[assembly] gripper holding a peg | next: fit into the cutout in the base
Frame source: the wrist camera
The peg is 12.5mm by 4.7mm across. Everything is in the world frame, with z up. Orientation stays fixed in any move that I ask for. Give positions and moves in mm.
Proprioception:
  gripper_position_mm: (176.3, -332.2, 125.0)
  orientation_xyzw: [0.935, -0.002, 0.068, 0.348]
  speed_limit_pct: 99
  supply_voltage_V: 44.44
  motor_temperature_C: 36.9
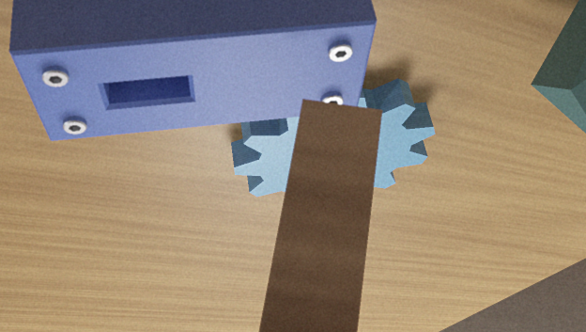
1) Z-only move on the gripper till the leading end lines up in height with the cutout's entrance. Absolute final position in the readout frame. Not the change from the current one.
(176.3, -332.2, 114.7)
